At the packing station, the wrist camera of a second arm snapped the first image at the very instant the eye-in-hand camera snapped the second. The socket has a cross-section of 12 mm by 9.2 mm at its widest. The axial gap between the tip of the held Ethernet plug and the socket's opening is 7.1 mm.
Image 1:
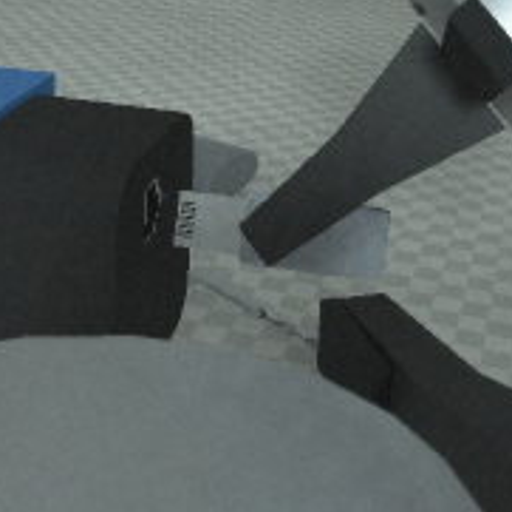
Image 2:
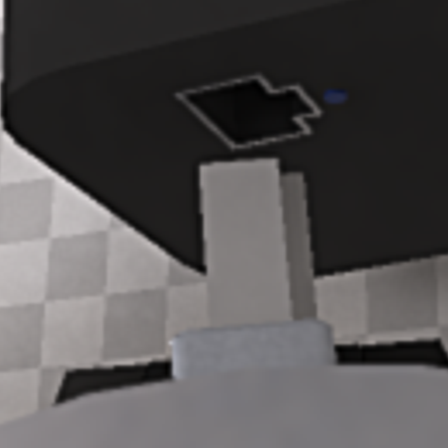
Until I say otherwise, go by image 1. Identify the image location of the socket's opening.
[150, 211]

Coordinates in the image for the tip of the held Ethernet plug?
[179, 217]

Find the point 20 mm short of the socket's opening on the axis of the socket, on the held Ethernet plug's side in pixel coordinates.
[238, 225]

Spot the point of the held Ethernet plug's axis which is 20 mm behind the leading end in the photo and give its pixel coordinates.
[270, 229]

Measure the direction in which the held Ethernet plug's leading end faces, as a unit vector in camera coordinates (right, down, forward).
[-0.93, -0.12, 0.35]

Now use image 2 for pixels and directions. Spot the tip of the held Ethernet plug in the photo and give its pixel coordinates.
[240, 187]

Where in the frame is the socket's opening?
[245, 113]

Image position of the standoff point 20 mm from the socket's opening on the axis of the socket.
[255, 327]

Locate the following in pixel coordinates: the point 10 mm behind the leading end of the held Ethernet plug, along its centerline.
[248, 295]

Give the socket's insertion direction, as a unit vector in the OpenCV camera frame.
[-0.05, -0.90, 0.44]

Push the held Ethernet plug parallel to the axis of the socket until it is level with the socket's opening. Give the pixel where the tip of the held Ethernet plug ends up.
[237, 115]

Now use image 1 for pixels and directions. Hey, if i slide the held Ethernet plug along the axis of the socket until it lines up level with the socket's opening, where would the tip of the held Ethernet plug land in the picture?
[148, 212]

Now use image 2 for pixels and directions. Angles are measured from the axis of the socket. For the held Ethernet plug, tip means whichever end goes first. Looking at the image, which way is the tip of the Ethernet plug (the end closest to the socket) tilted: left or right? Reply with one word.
left

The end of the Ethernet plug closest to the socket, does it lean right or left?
It leans left.

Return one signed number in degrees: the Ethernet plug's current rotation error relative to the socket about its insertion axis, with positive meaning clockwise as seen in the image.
21

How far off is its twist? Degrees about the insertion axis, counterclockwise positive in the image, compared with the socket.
-21
